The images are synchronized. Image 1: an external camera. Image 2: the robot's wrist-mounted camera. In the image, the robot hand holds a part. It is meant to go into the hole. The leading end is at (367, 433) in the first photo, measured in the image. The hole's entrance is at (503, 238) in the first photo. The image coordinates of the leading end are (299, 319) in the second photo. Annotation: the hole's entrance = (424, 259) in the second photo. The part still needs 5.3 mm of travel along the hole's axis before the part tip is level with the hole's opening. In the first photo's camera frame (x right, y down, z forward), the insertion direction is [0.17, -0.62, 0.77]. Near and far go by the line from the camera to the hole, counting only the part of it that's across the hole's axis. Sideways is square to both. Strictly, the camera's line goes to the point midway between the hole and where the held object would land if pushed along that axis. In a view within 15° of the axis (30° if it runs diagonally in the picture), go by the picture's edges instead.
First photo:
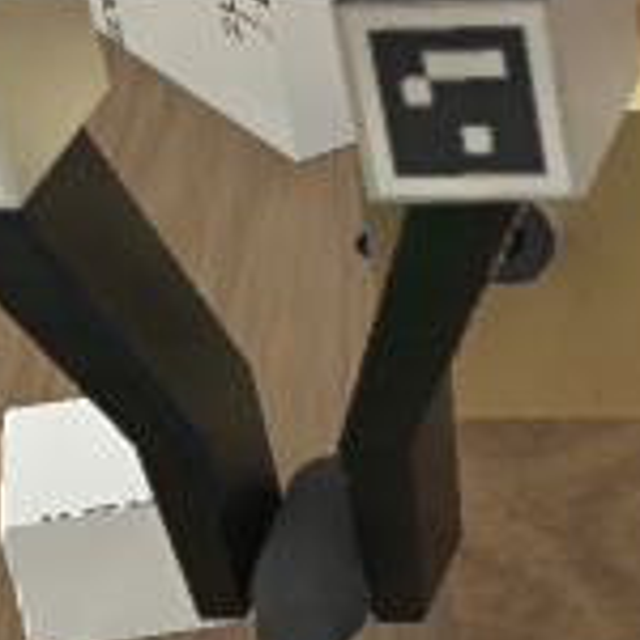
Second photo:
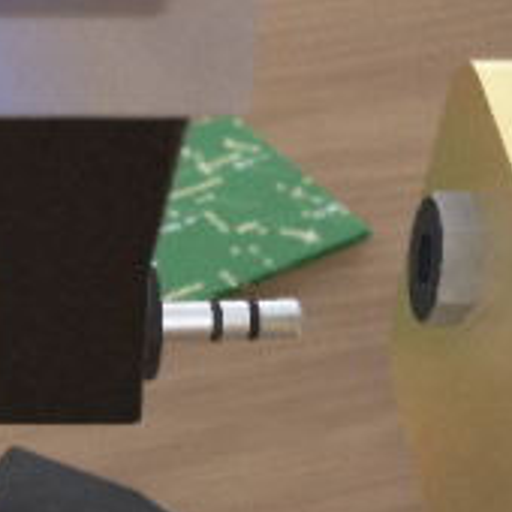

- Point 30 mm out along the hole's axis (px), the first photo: (429, 404)
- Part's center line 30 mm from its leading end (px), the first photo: (311, 595)
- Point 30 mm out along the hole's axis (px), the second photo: (38, 262)
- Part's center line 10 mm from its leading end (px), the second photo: (194, 322)
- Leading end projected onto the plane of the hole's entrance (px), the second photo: (355, 318)
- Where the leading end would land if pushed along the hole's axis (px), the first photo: (381, 405)
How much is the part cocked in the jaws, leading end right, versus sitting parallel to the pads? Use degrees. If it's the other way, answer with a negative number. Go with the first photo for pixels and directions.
-7.3
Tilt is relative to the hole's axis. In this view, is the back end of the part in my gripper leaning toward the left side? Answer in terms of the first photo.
No
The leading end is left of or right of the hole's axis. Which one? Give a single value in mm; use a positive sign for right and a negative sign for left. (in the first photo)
-3.8
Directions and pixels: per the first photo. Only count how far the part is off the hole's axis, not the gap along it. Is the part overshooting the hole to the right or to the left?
left
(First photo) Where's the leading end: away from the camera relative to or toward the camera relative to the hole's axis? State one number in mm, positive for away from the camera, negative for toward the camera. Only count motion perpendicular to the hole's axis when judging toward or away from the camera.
22.0
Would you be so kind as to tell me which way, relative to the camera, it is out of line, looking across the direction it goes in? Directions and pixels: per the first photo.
Away from the camera
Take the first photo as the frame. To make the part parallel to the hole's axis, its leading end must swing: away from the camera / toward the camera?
Toward
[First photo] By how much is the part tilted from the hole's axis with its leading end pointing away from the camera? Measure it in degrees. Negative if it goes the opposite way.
4.9
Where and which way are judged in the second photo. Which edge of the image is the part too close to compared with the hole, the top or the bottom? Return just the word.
bottom
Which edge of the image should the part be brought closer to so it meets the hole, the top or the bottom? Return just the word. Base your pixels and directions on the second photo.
top
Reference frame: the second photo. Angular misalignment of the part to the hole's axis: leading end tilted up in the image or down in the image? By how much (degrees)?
Up, 0.9°
